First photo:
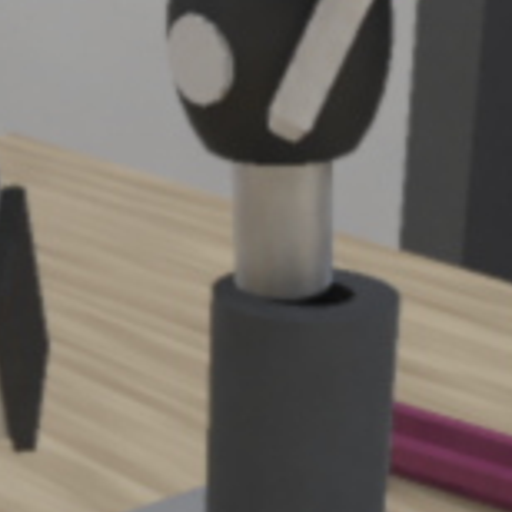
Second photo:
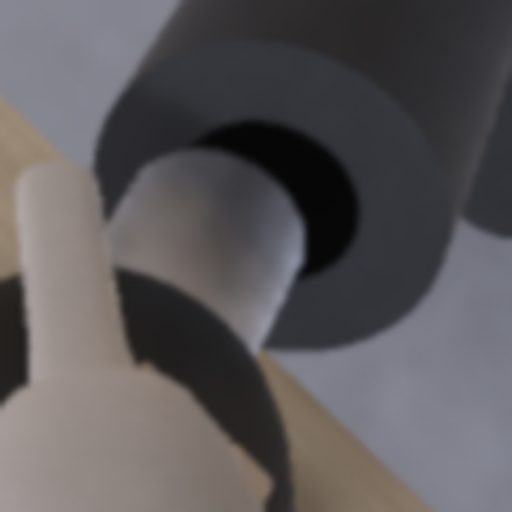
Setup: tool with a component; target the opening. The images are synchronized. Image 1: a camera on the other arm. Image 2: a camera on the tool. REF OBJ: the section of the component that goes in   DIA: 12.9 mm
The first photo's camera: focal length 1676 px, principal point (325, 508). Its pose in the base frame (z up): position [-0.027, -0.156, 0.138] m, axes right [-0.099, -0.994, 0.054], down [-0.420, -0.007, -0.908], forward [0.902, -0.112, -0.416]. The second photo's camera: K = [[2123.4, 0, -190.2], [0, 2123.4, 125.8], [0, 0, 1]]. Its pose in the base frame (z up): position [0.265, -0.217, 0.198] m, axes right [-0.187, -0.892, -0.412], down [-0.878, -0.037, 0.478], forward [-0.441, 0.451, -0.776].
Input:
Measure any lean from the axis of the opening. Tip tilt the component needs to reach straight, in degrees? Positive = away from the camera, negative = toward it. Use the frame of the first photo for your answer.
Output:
-4°

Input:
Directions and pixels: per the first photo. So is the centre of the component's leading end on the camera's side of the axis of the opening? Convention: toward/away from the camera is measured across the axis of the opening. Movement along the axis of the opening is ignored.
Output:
Yes

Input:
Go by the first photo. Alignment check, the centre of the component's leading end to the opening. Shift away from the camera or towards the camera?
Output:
Away

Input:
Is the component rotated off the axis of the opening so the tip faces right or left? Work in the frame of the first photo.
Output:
Right
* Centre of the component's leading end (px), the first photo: (283, 281)
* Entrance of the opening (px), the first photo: (305, 292)
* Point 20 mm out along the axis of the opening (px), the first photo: (313, 142)
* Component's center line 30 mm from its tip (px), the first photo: (280, 54)
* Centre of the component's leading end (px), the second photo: (216, 222)
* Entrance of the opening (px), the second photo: (265, 202)
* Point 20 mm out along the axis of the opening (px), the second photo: (188, 361)
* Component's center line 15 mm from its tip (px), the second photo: (145, 351)
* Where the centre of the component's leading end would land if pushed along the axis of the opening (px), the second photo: (222, 210)
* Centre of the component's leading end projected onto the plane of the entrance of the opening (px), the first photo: (282, 293)
